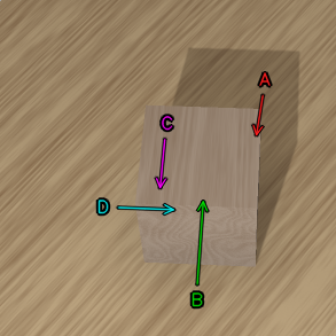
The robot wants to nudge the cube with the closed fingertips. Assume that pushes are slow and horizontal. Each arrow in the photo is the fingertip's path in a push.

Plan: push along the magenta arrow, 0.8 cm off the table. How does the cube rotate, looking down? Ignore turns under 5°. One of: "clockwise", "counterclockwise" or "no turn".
counterclockwise
